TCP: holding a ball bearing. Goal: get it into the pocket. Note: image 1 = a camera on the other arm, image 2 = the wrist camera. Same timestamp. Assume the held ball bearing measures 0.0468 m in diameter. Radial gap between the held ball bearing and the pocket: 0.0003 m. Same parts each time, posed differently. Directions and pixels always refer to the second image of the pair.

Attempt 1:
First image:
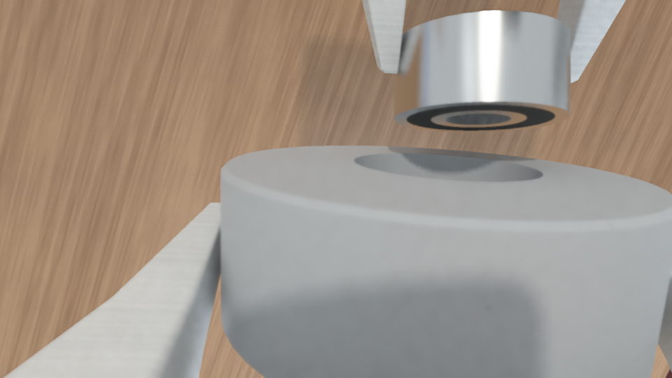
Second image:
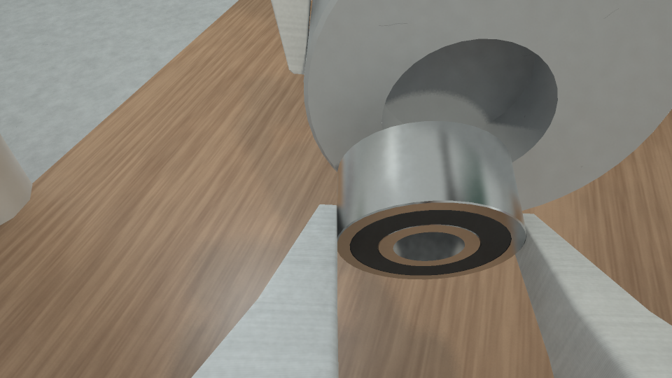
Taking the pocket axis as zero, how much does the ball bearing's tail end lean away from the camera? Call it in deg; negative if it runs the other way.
12.2
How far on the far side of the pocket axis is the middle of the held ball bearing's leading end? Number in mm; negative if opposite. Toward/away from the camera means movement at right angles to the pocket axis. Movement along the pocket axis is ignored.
6
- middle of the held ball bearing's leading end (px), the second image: (422, 175)
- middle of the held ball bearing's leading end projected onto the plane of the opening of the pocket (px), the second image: (417, 147)
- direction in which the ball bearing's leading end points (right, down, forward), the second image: [0.02, -0.85, 0.52]

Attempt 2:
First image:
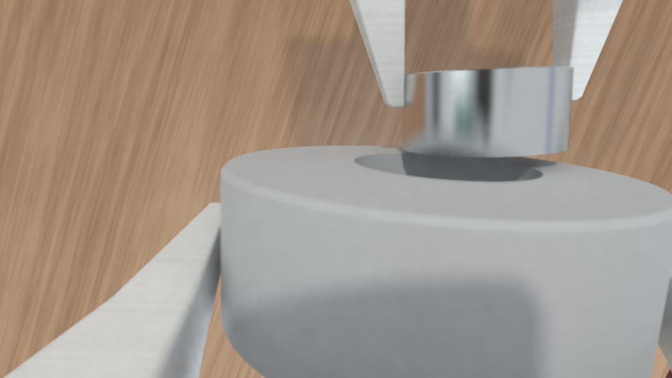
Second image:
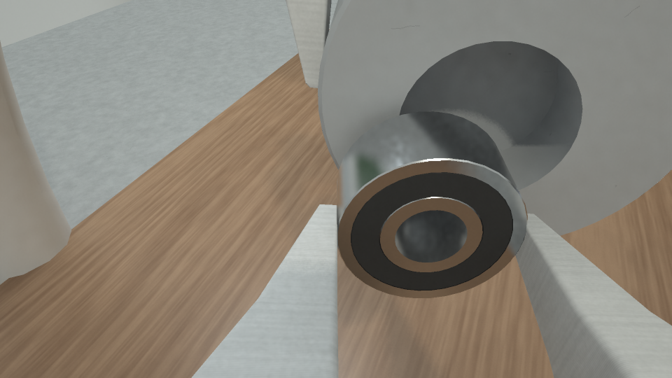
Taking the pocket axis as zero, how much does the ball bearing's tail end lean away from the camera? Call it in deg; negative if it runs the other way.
1.6
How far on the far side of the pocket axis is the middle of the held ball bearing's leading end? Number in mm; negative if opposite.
11
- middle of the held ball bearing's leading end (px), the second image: (419, 184)
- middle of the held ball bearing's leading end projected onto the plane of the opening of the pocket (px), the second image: (418, 177)
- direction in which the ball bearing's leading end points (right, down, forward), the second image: [0.00, -0.61, 0.80]

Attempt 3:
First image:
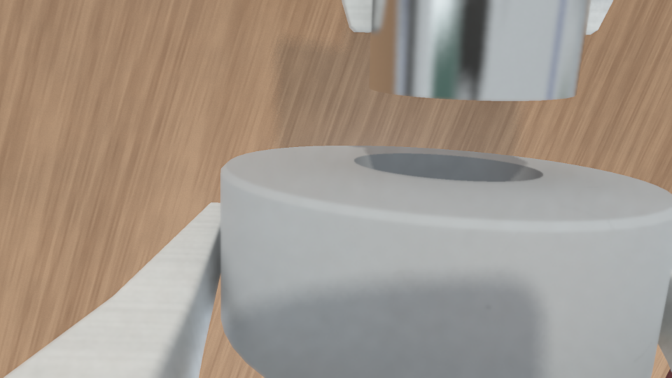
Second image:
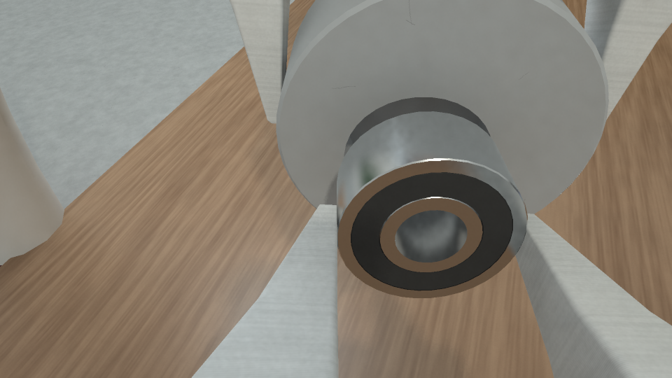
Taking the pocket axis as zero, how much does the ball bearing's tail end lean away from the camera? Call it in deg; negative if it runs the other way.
-5.4
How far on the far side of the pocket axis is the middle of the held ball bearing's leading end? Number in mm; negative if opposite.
-7
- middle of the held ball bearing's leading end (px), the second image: (419, 184)
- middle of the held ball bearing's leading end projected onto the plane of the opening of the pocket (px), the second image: (414, 142)
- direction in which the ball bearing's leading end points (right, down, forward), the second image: [0.00, -0.61, 0.80]

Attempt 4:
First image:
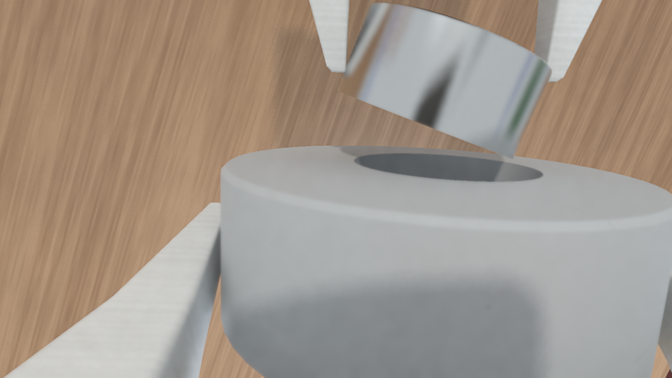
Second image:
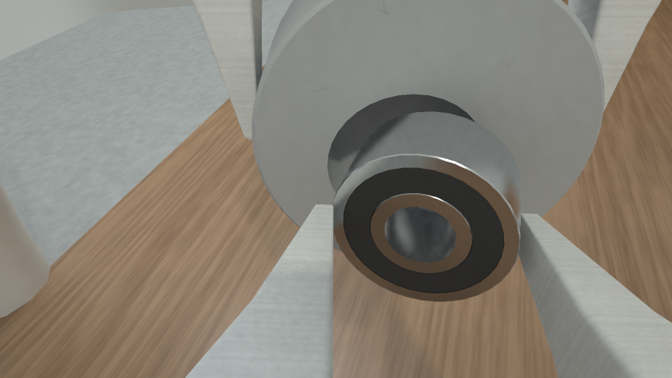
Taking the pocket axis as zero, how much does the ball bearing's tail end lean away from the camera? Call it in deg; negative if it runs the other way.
-6.6
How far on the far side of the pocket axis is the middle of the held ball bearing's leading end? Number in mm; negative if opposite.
2
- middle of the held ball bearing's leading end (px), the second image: (433, 186)
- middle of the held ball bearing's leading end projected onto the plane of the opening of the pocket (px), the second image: (427, 166)
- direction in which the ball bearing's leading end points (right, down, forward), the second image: [0.31, -0.56, 0.77]

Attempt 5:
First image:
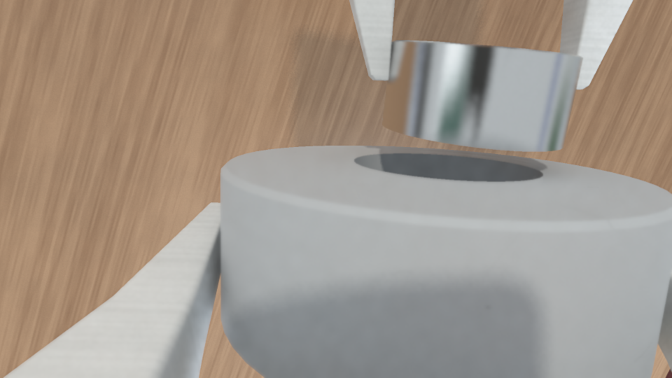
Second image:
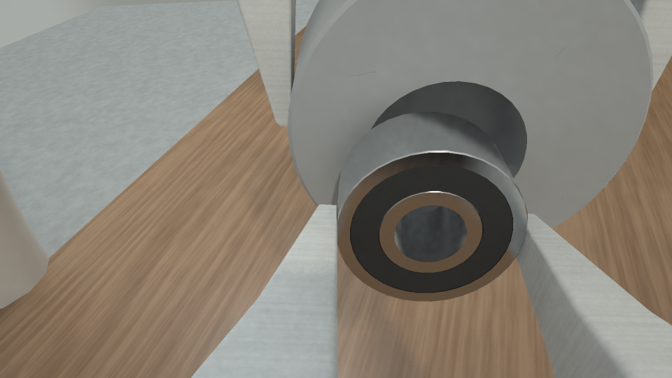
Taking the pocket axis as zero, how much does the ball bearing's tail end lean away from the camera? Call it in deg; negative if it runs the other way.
-5.3
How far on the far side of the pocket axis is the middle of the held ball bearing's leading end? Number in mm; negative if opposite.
3
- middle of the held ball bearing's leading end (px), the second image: (420, 187)
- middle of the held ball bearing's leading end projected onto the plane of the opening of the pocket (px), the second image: (417, 170)
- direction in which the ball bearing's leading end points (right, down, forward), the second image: [0.04, -0.54, 0.84]

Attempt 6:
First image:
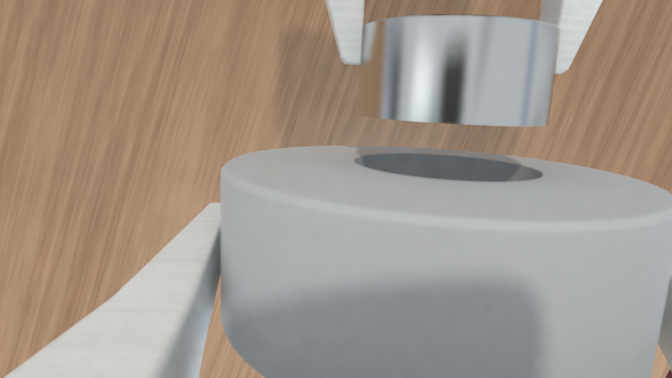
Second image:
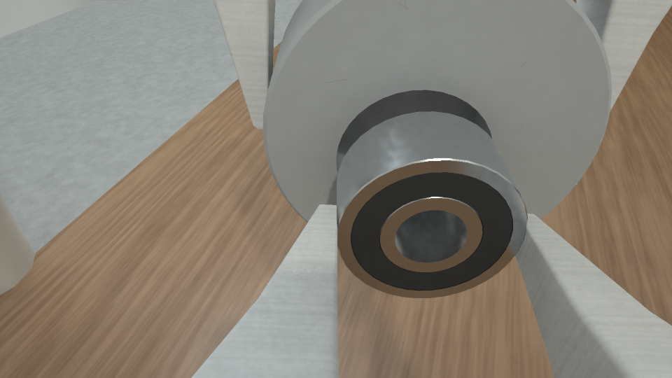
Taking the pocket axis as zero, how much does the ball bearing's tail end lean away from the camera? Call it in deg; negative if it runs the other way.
0.0
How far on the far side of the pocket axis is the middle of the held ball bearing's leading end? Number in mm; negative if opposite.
0
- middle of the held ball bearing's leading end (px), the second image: (419, 184)
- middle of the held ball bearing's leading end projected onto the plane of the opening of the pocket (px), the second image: (413, 161)
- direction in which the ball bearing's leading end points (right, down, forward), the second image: [0.00, -0.61, 0.80]
